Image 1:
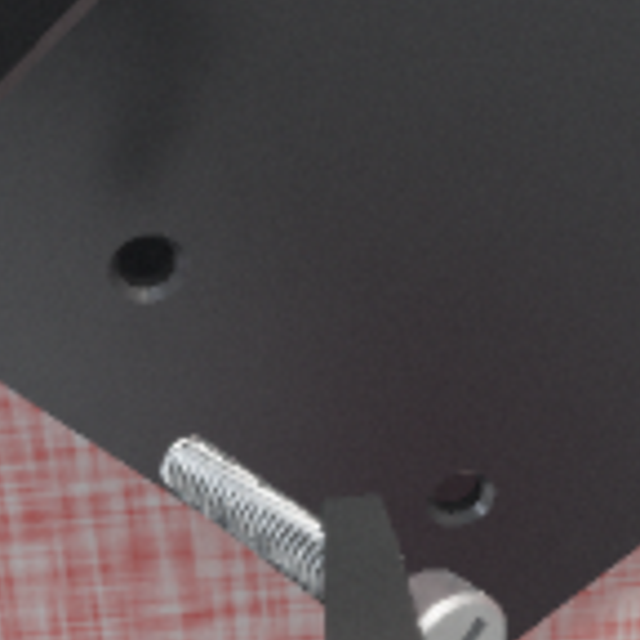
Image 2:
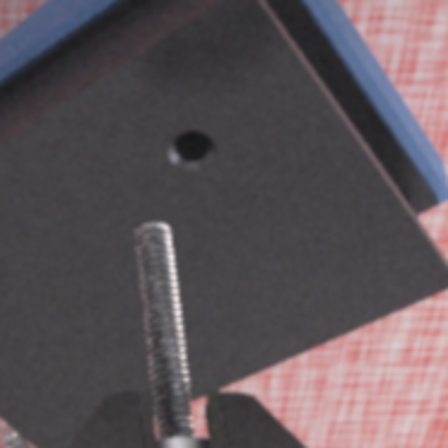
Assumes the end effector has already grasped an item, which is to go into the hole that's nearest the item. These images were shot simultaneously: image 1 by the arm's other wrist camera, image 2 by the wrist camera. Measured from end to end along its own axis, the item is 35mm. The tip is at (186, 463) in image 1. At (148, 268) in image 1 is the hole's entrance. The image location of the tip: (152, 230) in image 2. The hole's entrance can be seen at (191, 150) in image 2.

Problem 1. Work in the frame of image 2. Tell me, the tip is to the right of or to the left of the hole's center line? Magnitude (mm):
left, 5 mm
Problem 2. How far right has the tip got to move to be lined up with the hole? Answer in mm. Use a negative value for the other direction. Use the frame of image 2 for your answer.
5
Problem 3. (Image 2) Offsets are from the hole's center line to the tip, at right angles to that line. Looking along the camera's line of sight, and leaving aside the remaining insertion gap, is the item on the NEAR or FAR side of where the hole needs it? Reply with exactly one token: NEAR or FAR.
NEAR
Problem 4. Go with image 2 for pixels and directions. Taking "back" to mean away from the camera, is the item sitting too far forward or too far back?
too far forward
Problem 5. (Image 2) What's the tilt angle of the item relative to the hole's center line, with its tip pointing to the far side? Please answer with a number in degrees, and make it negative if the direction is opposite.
-24
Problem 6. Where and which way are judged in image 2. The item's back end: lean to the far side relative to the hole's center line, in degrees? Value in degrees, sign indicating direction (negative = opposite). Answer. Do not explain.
24
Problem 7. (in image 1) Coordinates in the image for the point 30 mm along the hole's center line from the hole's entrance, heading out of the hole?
(206, 491)
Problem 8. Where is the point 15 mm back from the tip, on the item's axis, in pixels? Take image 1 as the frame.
(289, 538)
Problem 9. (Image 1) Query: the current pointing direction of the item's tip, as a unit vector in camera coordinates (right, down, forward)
[-0.53, -0.36, 0.77]
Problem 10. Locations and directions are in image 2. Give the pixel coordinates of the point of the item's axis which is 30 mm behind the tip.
(177, 442)
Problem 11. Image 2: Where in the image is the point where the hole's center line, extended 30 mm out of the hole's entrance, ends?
(187, 281)
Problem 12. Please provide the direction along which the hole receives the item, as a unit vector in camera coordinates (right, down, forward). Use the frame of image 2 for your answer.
[0.09, -0.68, 0.73]
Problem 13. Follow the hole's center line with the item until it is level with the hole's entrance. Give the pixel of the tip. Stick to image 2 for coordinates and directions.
(158, 145)
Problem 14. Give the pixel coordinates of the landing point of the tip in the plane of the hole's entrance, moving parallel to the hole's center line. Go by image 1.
(148, 315)
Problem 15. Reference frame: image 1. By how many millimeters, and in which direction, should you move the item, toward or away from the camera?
5 mm toward the camera
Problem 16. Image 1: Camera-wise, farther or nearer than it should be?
Farther
